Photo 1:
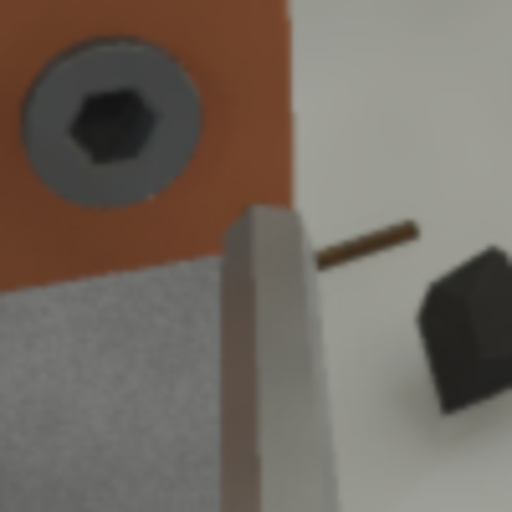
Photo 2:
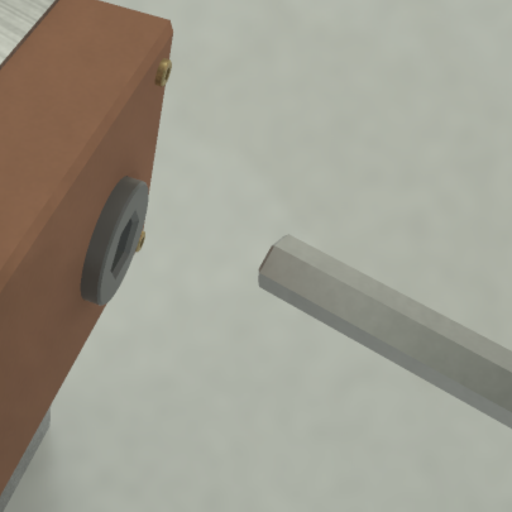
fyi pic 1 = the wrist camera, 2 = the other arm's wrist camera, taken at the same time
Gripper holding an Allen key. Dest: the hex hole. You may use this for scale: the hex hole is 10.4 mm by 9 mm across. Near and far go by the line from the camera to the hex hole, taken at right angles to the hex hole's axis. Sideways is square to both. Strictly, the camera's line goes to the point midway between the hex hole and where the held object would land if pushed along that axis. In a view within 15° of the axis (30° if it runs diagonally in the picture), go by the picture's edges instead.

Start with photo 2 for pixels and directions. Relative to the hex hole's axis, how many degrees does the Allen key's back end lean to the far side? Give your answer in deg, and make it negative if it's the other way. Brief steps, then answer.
If it were straight, the Allen key would be seen about 88° from end-on
It's seen about 76° from end-on
Its back end leans 88 - 76 = 12° to the near side, so its tip points to the far side
Answer: -12
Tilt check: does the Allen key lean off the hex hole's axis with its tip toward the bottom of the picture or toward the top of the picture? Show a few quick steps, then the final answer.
Tip at (270, 259)
30 mm back along its center line: (442, 352)
If it were straight, that would be at (455, 321)
The difference has a component of 33.2 px toward the bottom of the picture
At about 6.54 px/mm, that's 33.2 / 6.54 = 5.1 mm
Its back end leans asin(5.1 / 30) = 10° that way, so its tip points toward the top of the picture
Answer: up
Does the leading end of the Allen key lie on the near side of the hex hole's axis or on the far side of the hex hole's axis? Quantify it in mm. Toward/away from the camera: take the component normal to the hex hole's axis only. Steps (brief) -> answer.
Photo 2: tip at (270, 259), hex hole at (125, 245)
Photo 1: tip at (268, 239), hex hole at (114, 130)
Let g be the gap along the axis, d the offset away from photo 2's camera, and s the offset downward in photo 2
s ≈ -5.5 mm
In photo 2 it looks 23.4 mm out along the axis: 0.98 g + 0.2 d = 23.4
In photo 1 it looks 17.0 mm out along the axis: 0.48 g + 0.78 d + 0.39 s = 17.0
Solving: g = 21.6 mm, d = 11.3 mm
Answer: 11.3 mm to the far side
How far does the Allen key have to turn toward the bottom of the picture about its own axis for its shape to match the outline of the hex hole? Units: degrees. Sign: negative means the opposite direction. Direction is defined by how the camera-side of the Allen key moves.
13
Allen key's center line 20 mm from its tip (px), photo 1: (273, 346)
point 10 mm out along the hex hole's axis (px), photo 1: (132, 170)
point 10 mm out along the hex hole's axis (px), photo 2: (184, 265)
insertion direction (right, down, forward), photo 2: [-0.91, -0.34, 0.25]
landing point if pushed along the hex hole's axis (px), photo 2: (148, 217)
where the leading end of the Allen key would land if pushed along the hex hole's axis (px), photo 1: (215, 146)
